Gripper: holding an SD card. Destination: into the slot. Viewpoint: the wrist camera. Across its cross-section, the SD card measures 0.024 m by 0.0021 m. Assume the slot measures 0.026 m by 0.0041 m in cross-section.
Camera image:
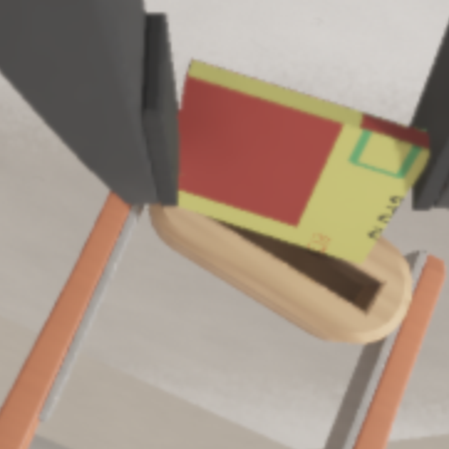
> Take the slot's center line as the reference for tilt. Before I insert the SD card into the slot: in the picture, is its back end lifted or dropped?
Lifted

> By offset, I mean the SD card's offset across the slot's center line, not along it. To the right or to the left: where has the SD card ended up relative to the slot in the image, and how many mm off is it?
To the left, 2.1 mm

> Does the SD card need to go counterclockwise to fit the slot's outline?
No

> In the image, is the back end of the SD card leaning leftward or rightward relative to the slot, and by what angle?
Rightward, 2°

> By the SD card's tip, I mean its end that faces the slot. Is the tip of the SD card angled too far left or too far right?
Too far left

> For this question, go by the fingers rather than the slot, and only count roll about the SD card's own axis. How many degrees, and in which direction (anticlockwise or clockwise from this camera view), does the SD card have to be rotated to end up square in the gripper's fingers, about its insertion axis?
15°, anticlockwise

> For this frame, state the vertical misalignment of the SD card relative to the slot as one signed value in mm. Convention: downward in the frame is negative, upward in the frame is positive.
+1.5 mm

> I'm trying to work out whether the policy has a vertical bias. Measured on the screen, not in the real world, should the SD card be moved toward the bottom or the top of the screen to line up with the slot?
Bottom

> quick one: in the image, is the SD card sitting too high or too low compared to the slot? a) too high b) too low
a
